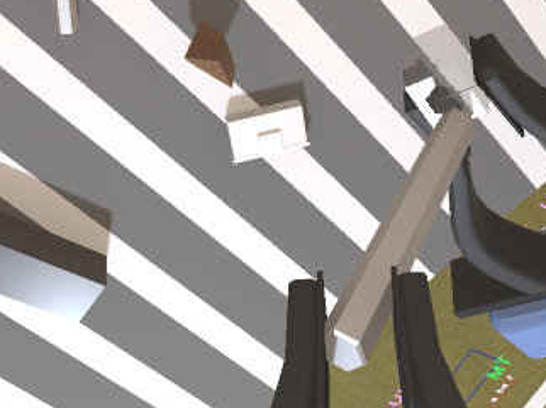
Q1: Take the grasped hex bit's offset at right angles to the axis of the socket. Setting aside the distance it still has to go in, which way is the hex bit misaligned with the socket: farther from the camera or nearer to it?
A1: Farther
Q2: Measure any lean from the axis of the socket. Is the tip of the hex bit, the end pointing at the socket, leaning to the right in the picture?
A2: Yes
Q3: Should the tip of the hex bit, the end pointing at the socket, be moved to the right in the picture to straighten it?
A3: No
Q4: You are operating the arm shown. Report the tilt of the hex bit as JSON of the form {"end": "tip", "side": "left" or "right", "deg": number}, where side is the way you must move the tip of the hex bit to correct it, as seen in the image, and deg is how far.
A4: {"end": "tip", "side": "left", "deg": 13}
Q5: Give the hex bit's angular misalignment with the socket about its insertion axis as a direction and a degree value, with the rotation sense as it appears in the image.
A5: clockwise 14 deg
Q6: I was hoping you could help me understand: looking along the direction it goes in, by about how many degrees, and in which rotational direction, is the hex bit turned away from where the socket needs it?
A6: 14° clockwise
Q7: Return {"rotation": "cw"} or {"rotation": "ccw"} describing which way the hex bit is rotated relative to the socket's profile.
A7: {"rotation": "cw"}
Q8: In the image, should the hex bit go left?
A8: Yes
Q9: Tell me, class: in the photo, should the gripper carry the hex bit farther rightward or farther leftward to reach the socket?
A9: It should carry it farther leftward.
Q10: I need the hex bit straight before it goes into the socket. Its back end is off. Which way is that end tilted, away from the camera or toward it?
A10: Toward the camera.
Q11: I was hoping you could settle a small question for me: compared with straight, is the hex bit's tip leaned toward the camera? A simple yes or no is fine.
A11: No
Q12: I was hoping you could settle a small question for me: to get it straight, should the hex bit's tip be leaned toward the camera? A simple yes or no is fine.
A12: Yes
